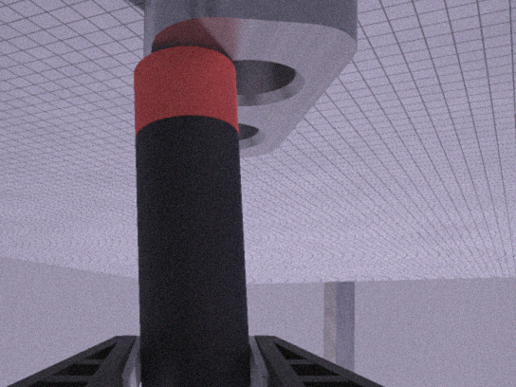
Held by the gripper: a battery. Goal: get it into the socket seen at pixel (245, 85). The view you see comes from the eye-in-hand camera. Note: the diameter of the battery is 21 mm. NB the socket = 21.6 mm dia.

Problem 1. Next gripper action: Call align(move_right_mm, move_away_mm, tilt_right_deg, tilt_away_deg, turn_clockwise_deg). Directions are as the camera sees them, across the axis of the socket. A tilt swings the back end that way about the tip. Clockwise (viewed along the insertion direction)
align(13.1, 9.3, -3, 7, 0)

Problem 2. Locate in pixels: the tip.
x=184, y=73

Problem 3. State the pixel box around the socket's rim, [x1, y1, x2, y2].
[197, 64, 295, 103]

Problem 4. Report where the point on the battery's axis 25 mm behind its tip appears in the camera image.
x=188, y=189

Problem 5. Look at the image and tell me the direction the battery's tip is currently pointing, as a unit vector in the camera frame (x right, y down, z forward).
[-0.04, -0.99, 0.15]

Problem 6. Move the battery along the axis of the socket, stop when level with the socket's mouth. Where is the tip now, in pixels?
x=184, y=67
